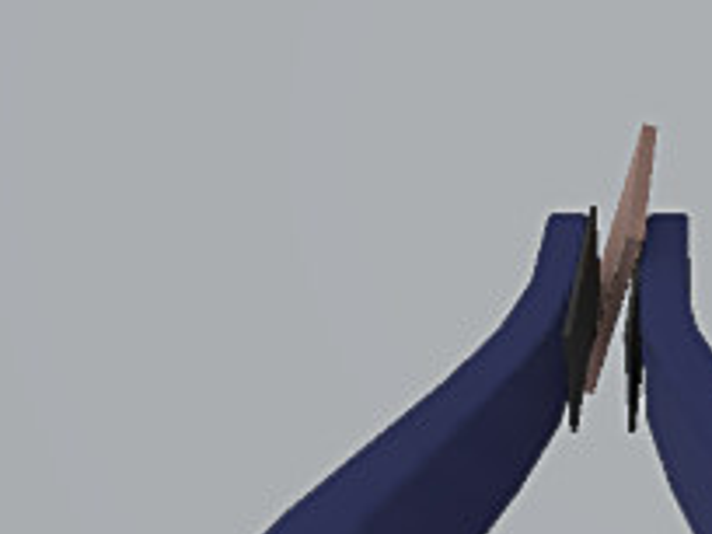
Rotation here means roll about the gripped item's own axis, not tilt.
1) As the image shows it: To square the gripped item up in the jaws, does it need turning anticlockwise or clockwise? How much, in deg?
18 degrees anticlockwise
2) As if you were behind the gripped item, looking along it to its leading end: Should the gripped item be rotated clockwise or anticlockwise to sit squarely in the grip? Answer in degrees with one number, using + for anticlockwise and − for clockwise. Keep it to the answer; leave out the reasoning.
+18
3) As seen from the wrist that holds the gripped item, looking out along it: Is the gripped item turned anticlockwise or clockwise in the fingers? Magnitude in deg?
18 degrees clockwise
